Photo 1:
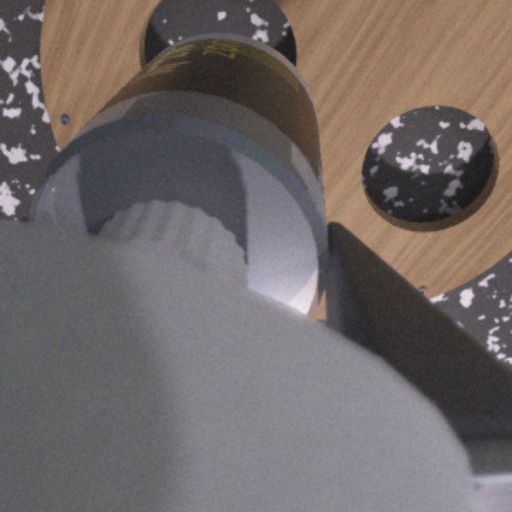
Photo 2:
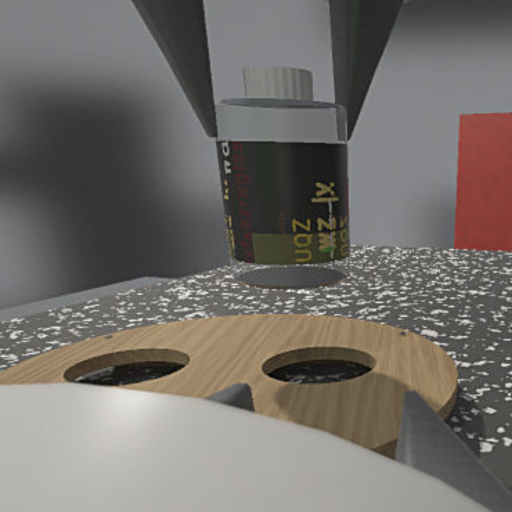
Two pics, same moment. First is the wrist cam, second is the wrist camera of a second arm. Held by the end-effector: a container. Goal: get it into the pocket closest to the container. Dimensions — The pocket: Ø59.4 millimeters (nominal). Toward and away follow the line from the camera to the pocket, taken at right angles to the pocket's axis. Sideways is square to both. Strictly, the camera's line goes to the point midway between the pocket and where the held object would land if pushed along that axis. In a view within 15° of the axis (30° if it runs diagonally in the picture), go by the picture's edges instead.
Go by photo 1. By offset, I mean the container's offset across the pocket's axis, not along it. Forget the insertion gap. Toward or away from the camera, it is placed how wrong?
Too far away from the camera

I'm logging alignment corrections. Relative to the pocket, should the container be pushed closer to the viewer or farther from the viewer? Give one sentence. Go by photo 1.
It should be pushed closer to the viewer.

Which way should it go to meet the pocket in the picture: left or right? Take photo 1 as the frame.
Left

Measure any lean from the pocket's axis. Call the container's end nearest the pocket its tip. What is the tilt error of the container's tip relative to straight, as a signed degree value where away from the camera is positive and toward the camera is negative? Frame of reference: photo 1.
+2°
